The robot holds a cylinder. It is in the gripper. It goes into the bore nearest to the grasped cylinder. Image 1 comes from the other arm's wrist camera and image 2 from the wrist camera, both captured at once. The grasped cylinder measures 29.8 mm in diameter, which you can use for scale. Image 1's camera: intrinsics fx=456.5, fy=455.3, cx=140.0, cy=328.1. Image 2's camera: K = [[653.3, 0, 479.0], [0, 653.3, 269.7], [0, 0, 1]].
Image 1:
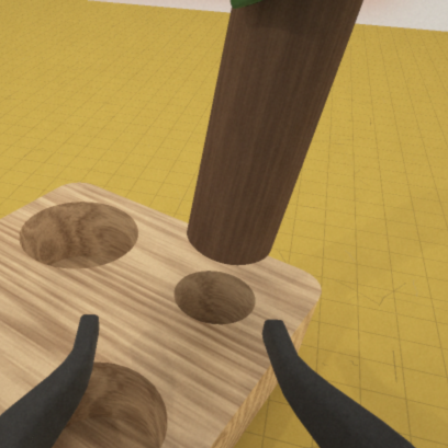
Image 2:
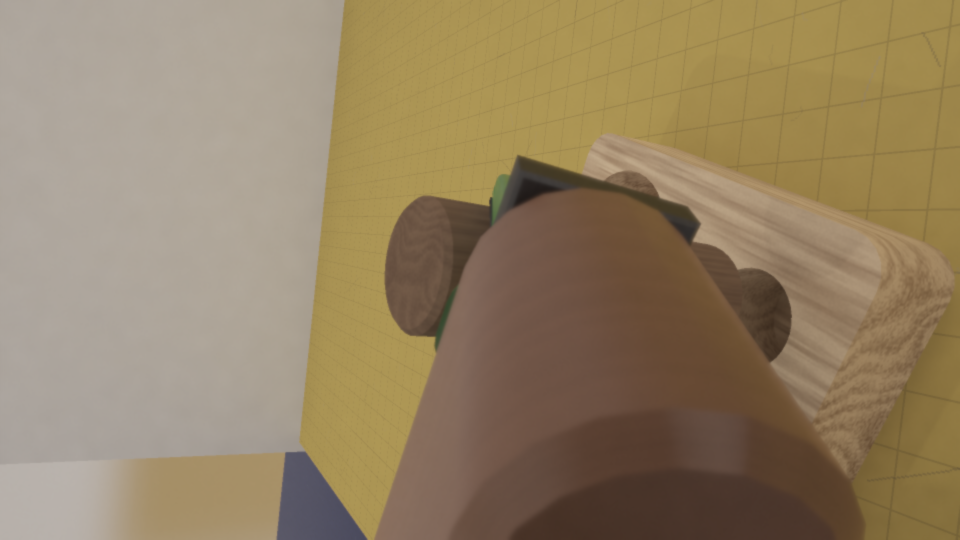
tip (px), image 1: (228, 241)
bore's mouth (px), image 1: (214, 295)
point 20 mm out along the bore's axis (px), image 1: (222, 252)
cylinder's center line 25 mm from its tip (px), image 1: (246, 174)
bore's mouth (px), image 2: (746, 318)
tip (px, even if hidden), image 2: (699, 296)
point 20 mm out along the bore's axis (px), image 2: (698, 314)
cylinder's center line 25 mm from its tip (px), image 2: (636, 289)
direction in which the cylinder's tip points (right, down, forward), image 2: [0.84, 0.09, 0.53]
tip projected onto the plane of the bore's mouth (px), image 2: (751, 301)
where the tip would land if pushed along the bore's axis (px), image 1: (219, 287)
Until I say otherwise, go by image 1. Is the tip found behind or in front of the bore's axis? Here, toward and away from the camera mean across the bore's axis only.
behind
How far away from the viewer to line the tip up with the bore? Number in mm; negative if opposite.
-5.2
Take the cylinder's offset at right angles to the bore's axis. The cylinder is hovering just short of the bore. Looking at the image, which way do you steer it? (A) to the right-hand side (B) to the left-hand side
B
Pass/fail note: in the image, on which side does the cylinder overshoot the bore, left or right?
Right
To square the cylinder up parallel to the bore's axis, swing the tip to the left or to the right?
right
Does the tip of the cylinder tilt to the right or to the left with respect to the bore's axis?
left
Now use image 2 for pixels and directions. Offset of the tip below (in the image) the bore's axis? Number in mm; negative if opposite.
-5.2
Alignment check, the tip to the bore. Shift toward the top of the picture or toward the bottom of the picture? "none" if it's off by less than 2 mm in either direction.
down
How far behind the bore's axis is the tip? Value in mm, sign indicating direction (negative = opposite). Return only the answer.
-1.3
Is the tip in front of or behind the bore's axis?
in front
